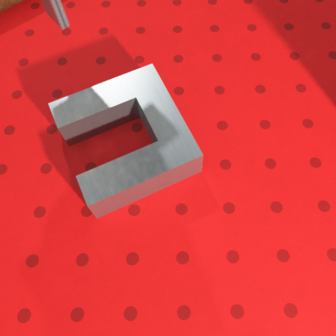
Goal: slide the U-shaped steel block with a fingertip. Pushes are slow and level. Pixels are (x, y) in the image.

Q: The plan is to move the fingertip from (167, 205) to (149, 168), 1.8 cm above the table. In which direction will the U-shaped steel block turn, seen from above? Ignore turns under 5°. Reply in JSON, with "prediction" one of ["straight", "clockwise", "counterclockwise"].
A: {"prediction": "straight"}
